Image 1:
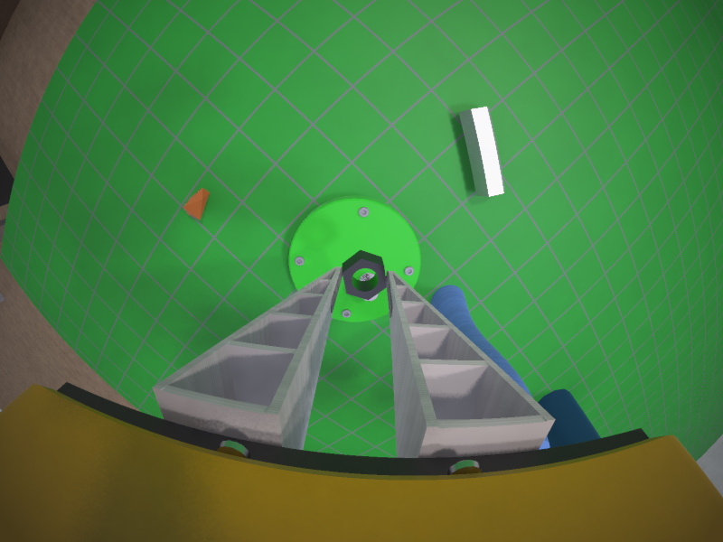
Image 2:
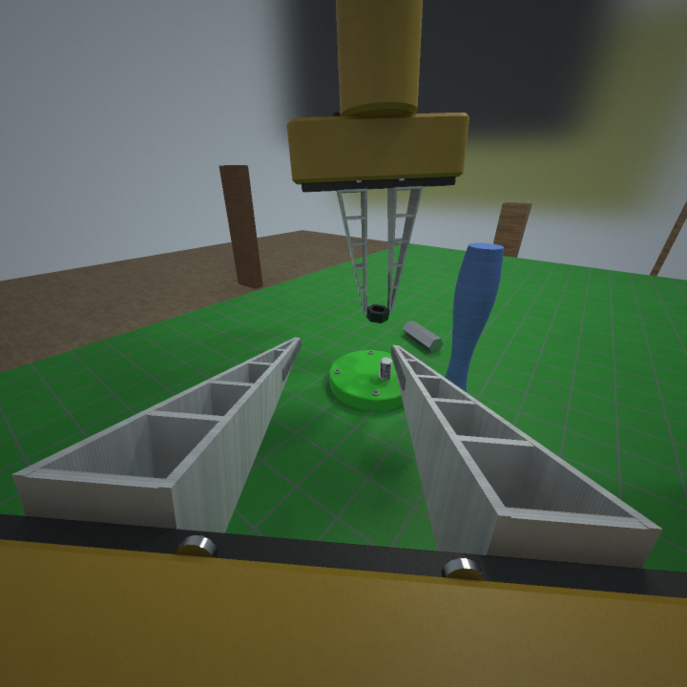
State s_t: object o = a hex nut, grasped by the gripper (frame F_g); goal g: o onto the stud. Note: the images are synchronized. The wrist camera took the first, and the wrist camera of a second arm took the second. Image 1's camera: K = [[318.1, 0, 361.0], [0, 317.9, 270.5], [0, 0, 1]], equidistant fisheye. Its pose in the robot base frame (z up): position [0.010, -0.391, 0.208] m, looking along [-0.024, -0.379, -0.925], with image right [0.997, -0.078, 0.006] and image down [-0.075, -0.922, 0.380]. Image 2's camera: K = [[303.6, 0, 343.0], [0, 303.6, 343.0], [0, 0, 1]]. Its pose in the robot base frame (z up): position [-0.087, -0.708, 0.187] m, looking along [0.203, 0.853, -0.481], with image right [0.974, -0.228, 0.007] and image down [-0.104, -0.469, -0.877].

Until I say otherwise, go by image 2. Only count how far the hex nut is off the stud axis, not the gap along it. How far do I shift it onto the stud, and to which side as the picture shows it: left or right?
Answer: 12 mm to the right
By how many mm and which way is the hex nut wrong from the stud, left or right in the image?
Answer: 12 mm left
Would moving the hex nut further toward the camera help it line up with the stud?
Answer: Yes
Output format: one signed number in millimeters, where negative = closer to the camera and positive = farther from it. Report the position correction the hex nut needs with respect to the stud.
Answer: -26
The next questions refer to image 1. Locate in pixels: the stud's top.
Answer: [369, 293]
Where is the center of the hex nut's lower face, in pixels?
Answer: [363, 270]
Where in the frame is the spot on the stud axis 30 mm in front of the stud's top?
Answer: [371, 318]
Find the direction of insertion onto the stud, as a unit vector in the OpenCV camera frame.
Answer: [-0.01, -0.38, 0.93]
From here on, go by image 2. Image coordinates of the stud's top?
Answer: [386, 360]
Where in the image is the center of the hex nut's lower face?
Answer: [376, 318]
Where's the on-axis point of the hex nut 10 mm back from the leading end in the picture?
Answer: [378, 309]
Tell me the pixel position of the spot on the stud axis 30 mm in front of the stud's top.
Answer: [388, 332]
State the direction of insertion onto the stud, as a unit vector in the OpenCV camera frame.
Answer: [-0.01, 0.88, 0.48]
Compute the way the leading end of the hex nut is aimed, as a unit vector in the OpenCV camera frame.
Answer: [-0.07, 0.83, 0.55]
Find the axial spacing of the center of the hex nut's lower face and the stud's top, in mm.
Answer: 32
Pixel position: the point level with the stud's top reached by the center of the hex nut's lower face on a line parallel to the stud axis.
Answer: [375, 346]
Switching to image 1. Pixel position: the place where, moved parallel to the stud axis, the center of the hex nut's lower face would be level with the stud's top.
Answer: [362, 249]
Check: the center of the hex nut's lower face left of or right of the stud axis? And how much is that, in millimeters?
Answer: 2 mm left
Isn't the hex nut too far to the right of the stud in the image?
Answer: No
